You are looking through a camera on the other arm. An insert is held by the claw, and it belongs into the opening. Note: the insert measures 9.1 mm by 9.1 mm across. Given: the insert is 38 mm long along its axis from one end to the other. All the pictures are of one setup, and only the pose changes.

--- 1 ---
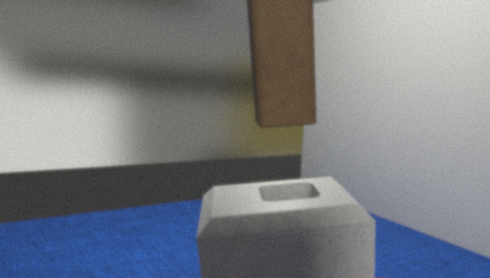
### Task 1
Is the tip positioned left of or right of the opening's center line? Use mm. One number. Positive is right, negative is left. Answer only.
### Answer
0.0
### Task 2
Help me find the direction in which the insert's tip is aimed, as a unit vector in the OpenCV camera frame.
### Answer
[0.04, 0.95, 0.30]

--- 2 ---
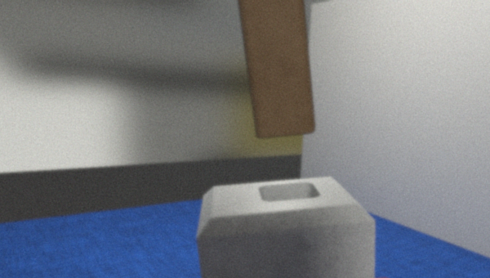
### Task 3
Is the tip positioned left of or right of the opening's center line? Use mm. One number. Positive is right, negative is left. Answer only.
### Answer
+0.3
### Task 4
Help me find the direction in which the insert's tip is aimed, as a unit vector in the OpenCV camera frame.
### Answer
[0.10, 0.95, 0.31]

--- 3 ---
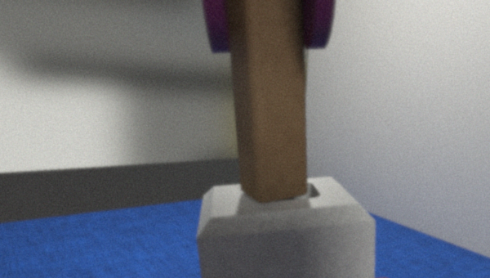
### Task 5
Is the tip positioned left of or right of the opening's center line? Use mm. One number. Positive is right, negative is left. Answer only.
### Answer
-2.5
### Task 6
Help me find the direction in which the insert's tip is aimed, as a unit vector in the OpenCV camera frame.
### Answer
[0.03, 0.94, 0.33]

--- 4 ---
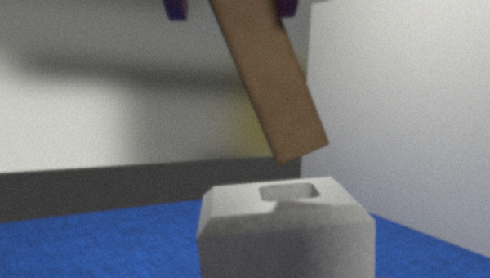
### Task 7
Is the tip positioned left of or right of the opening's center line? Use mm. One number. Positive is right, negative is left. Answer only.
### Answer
+2.5
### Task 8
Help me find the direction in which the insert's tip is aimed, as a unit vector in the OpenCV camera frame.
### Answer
[0.38, 0.90, 0.20]
